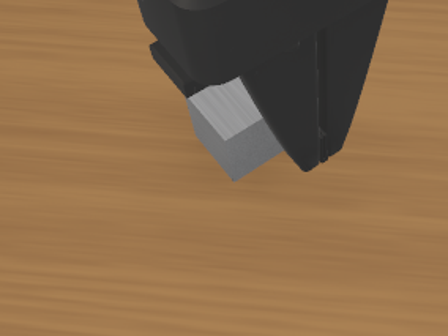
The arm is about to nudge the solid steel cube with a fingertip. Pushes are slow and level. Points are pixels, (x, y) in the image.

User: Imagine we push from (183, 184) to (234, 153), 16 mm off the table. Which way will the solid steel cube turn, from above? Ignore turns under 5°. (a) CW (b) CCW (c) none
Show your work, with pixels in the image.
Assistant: In the image, it goes mostly right.
The center of mass is at (240, 119).
The push's line passes below the center of mass.
Pushing right, below the center of mass, turns it counterclockwise.
Answer: b
